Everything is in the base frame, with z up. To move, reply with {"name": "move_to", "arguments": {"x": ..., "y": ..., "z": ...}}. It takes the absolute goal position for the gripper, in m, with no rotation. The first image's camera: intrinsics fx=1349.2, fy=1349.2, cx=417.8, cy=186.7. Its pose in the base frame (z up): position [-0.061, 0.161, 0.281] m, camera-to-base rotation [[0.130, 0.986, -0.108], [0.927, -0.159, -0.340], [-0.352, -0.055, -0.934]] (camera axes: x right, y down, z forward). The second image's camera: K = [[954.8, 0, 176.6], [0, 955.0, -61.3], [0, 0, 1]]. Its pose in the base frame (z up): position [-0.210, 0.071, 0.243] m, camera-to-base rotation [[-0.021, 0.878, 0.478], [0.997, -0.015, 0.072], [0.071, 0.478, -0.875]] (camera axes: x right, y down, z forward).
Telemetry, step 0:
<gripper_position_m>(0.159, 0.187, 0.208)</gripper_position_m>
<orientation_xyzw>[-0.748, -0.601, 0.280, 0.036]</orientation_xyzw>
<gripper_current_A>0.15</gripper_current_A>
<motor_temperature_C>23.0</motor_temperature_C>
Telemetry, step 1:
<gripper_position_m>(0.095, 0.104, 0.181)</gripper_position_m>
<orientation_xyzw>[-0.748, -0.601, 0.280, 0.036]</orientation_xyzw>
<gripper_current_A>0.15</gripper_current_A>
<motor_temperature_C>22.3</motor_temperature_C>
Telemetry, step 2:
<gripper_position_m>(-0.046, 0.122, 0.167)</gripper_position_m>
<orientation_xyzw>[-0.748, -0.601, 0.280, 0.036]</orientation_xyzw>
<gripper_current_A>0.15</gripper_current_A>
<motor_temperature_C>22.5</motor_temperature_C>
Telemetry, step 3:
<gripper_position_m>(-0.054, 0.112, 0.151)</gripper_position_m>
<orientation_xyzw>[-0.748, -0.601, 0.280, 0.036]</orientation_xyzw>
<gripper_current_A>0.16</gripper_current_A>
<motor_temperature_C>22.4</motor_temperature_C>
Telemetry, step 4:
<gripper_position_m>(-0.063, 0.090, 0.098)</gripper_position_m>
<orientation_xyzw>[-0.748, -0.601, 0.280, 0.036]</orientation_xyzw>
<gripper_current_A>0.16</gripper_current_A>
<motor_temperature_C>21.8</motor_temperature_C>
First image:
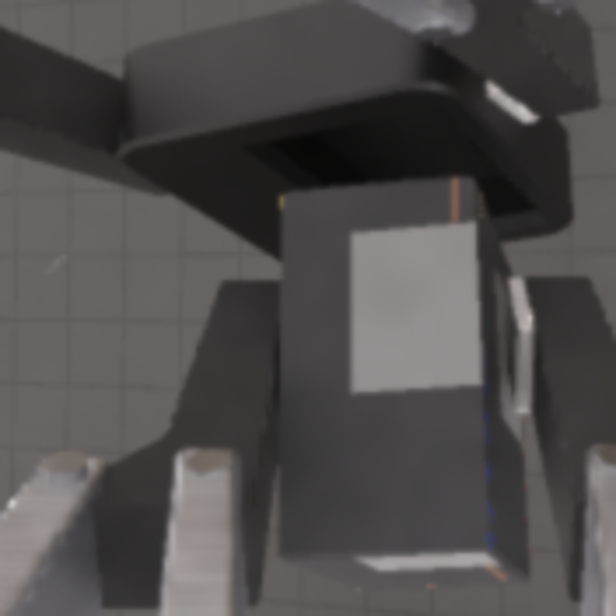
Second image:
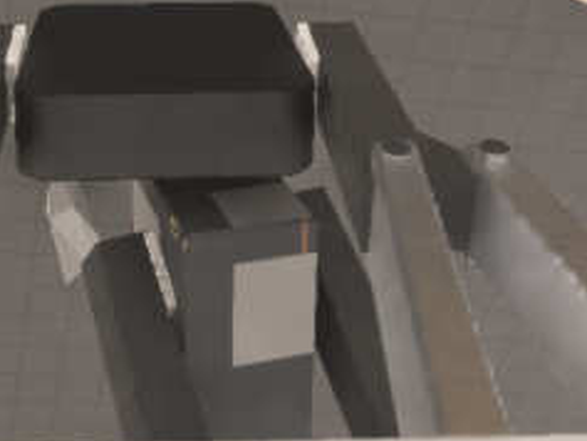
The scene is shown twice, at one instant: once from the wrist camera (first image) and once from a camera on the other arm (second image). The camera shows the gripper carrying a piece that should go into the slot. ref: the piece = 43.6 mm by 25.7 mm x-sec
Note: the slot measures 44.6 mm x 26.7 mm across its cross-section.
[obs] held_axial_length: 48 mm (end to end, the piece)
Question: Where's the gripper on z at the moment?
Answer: 0.098
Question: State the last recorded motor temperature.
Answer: 21.8 C
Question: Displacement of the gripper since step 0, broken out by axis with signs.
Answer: (-0.222, -0.097, -0.110)
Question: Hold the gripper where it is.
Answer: {"name": "move_to", "arguments": {"x": -0.063, "y": 0.090, "z": 0.098}}
